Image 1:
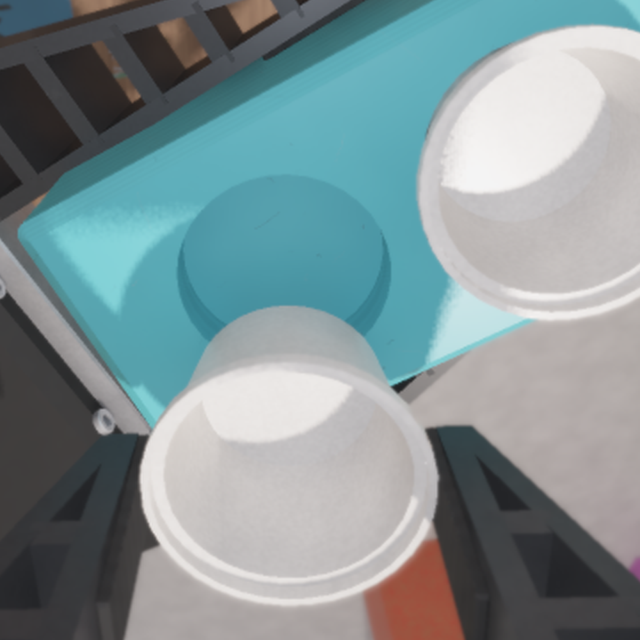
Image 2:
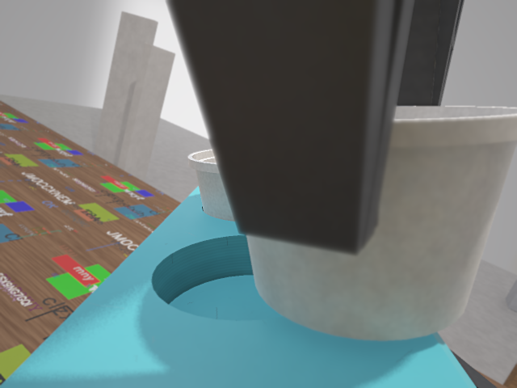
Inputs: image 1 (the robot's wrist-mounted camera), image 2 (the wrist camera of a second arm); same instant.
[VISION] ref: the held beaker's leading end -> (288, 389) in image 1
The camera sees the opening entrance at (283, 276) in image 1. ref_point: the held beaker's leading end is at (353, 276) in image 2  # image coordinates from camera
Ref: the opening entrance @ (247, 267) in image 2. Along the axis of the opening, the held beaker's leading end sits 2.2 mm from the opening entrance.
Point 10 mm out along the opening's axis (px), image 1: (285, 309)
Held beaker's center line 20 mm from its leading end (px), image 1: (288, 479)
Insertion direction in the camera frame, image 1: [0.01, -0.36, 0.93]
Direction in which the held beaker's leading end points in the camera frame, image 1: [0.03, -0.36, 0.93]
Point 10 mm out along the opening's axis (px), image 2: (246, 207)
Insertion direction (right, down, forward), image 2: [0.02, 0.97, 0.24]
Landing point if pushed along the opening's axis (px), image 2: (352, 290)
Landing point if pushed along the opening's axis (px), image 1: (288, 381)

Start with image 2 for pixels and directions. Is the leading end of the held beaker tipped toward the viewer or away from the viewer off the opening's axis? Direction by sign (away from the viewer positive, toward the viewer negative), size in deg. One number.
1

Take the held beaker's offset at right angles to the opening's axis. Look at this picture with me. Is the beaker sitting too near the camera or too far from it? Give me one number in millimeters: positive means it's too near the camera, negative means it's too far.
+6.6 mm

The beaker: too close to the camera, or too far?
Too close

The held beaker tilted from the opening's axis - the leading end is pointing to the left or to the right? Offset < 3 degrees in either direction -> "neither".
neither

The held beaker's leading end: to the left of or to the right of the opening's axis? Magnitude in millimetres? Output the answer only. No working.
Right, 15.8 mm

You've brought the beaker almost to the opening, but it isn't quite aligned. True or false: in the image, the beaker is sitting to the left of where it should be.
False
